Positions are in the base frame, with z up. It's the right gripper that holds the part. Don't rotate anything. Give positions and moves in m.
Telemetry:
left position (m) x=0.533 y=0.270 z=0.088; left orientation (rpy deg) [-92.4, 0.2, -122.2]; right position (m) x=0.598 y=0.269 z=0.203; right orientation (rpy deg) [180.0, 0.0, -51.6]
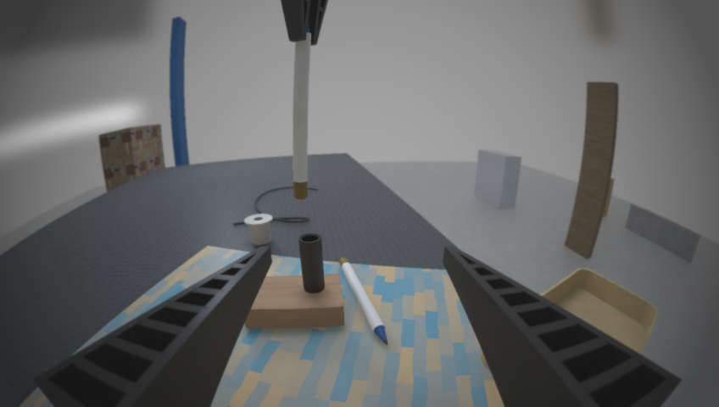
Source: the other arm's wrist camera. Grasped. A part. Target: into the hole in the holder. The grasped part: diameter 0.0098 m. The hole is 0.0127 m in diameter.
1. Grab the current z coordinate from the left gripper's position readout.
0.088

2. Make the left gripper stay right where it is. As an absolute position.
x=0.533 y=0.270 z=0.088
